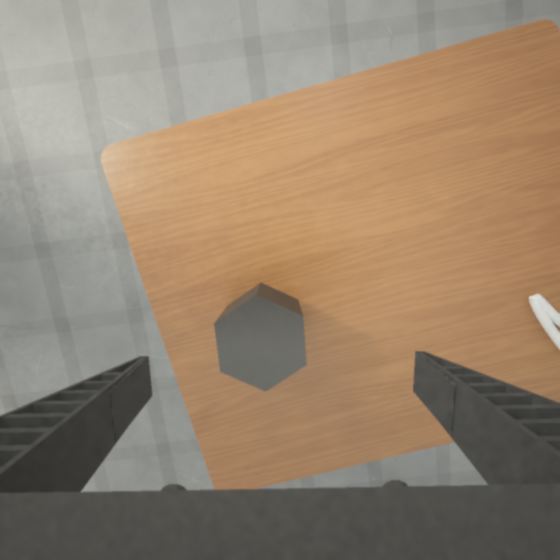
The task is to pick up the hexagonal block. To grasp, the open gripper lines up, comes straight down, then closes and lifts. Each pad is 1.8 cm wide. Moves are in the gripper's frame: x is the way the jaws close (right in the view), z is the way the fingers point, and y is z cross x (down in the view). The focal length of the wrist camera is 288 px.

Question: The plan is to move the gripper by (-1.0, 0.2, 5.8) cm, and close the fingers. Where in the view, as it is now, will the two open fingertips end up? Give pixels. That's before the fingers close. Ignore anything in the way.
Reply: (176, 333) and (353, 330)

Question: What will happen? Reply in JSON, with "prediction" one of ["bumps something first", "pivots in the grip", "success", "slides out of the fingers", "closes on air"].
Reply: {"prediction": "success"}

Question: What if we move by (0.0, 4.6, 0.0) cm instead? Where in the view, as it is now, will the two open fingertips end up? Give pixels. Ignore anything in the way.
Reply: (160, 474) and (408, 470)

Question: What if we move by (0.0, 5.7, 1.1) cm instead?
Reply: (171, 475) and (396, 471)
